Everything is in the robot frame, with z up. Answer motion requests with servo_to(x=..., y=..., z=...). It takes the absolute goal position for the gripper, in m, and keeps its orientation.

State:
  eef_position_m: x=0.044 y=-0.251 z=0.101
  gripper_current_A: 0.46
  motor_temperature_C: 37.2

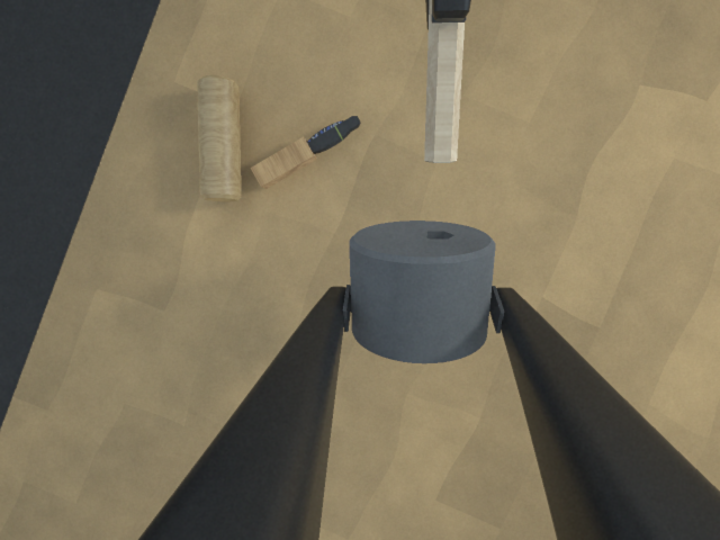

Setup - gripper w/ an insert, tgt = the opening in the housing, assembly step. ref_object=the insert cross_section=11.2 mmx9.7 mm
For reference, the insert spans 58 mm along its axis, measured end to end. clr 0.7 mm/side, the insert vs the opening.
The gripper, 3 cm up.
servo_to(x=0.044, y=-0.251, z=0.131)
